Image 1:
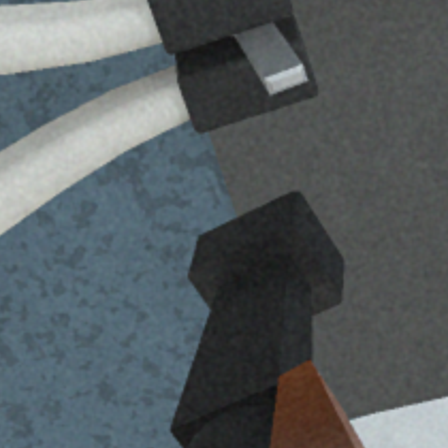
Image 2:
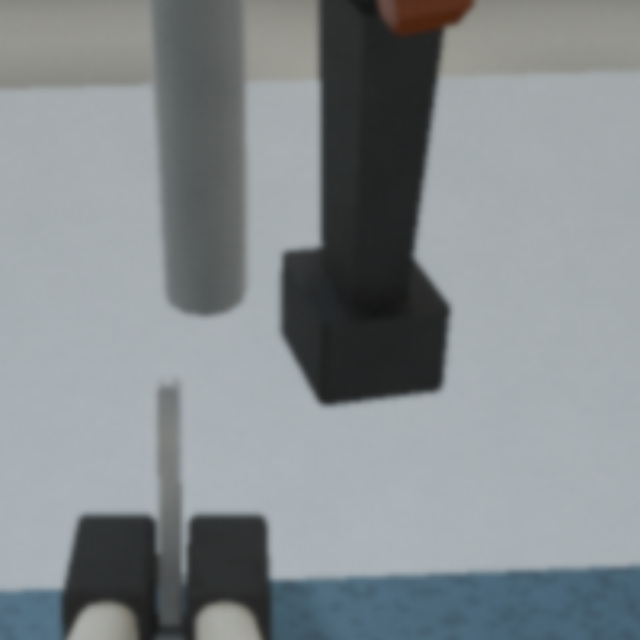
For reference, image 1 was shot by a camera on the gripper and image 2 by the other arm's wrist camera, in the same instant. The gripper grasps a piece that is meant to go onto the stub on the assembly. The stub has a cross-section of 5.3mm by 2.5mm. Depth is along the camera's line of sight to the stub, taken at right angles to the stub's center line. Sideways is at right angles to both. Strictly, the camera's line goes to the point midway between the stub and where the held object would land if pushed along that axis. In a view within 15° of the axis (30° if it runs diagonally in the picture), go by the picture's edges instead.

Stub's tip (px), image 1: (287, 81)
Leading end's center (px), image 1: (271, 249)
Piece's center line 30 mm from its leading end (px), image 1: (248, 386)
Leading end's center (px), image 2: (358, 360)
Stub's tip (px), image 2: (168, 380)
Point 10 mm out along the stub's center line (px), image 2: (167, 290)
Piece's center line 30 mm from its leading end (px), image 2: (375, 78)
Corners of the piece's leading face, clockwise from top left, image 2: (277, 330), (394, 316), (446, 393), (319, 409)
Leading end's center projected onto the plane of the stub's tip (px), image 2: (357, 403)
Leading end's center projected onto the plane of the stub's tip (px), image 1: (264, 235)
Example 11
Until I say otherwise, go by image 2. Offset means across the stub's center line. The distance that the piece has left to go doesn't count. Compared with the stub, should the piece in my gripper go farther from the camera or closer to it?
It should go farther from the camera.
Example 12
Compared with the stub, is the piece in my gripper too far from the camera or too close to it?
It's too close to the camera.
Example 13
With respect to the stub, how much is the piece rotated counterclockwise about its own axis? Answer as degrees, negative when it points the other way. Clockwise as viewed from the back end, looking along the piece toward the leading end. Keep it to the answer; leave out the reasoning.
13
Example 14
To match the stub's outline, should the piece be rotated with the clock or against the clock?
with
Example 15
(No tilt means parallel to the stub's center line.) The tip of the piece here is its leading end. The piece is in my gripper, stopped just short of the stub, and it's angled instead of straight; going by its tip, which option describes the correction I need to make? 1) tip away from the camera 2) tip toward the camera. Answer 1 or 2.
2
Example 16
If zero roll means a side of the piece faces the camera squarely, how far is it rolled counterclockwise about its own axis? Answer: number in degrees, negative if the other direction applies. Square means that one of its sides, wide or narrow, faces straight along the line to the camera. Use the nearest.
19
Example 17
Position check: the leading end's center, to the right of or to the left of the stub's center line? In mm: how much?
Right, 20 mm
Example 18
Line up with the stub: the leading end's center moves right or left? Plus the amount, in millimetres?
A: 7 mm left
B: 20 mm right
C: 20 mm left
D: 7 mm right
C
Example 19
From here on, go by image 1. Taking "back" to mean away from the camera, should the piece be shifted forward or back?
forward
